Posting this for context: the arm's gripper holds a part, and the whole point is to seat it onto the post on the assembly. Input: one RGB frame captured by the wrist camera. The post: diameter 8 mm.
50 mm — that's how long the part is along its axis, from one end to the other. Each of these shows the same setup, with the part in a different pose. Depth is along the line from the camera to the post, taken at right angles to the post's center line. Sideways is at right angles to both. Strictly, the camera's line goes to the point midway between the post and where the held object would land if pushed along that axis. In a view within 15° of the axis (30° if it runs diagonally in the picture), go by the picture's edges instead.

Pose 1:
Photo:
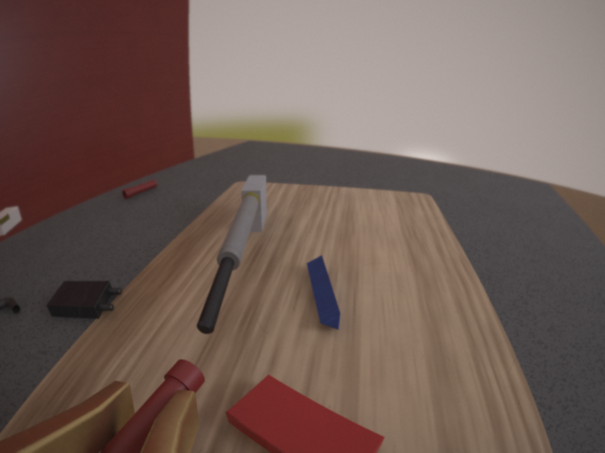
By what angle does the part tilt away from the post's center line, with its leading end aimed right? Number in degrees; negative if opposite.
20

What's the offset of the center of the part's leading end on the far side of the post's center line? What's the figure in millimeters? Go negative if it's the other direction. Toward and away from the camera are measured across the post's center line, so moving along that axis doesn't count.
0

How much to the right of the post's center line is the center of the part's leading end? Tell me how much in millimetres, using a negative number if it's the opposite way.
0

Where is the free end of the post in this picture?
(204, 329)

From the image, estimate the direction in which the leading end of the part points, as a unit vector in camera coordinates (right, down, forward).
[0.36, -0.40, 0.84]

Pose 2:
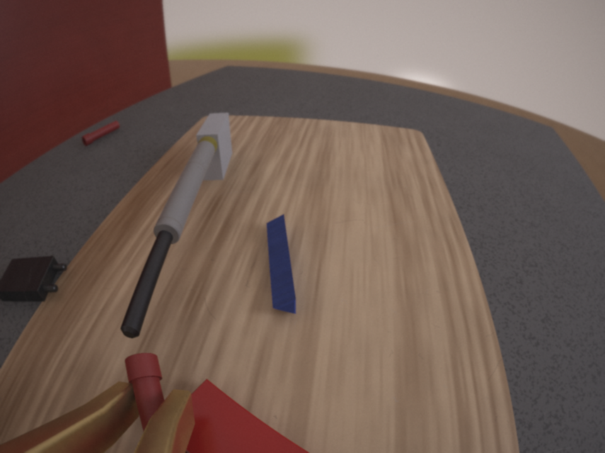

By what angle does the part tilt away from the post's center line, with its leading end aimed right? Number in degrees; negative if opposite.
-25

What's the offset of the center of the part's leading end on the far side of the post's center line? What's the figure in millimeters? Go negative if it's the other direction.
2

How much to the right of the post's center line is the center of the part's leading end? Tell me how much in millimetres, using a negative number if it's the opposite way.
7

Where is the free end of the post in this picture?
(128, 334)

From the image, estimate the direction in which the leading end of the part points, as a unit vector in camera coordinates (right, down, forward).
[-0.36, -0.77, 0.53]

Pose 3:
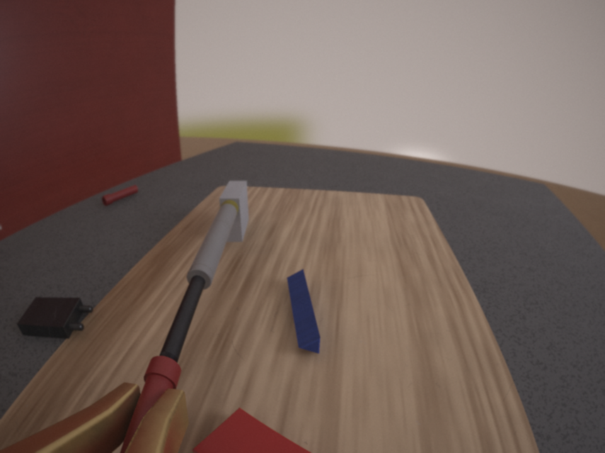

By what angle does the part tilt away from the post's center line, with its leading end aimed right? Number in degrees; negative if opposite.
0

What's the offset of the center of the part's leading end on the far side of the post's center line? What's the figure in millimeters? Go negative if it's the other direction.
0

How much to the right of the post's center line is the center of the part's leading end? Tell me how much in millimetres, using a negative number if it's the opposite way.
0

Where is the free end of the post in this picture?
(167, 361)

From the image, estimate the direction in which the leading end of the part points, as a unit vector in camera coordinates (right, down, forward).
[-0.03, -0.43, 0.90]

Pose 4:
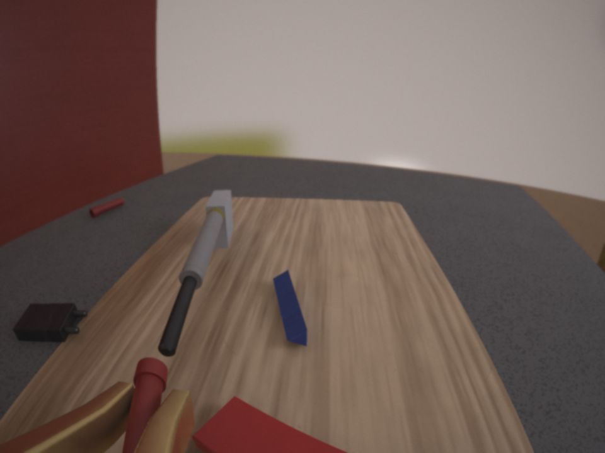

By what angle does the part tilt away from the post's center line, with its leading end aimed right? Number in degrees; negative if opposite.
-5

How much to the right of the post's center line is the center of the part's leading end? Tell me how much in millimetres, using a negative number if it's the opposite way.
-3

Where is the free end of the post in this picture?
(165, 352)

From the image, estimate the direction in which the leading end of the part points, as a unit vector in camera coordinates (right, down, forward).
[-0.24, -0.29, 0.92]

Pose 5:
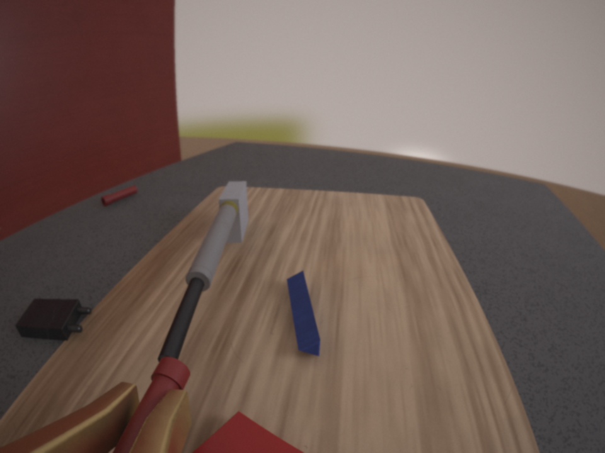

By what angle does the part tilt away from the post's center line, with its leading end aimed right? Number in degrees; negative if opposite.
8

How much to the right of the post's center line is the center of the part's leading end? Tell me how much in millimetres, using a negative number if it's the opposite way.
4

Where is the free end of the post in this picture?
(166, 364)

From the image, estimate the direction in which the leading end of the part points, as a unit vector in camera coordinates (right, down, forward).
[0.12, -0.42, 0.90]
